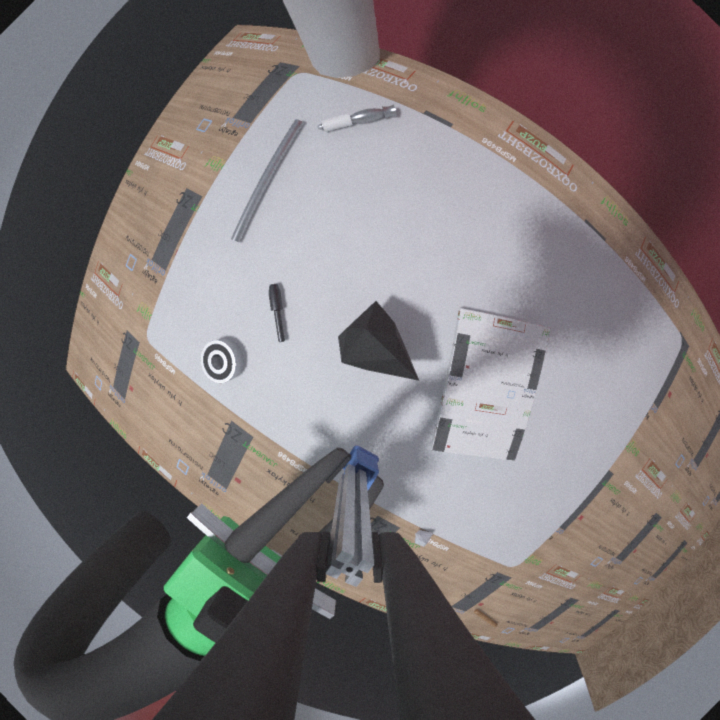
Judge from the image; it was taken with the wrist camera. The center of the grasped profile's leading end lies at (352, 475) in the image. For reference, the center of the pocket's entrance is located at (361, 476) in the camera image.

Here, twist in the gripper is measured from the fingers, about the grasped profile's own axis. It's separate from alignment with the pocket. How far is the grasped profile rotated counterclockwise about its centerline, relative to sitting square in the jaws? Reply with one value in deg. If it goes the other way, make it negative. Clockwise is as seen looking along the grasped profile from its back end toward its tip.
-30

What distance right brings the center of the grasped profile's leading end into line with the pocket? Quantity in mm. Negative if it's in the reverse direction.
4

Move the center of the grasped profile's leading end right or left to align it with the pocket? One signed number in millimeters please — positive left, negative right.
-4

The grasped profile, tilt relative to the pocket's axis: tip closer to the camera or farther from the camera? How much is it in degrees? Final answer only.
0°

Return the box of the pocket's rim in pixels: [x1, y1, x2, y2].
[347, 463, 375, 488]

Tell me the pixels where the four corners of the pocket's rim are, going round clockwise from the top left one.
(357, 463), (375, 472), (365, 488), (347, 479)

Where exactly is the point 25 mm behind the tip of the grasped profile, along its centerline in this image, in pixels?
(351, 495)

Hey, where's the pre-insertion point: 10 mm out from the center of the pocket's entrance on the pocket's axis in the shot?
(361, 483)

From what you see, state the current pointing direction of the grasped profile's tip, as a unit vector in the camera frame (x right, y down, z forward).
[-0.02, 0.01, 1.00]

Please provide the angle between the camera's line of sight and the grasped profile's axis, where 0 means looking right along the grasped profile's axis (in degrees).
20

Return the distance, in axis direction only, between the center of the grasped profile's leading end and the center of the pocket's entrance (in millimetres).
0

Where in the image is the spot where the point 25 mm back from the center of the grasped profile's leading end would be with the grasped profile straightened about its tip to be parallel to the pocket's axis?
(351, 495)

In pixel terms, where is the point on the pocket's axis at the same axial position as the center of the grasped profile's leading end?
(361, 476)

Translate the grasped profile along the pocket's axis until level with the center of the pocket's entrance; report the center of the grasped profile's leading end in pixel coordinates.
(352, 475)
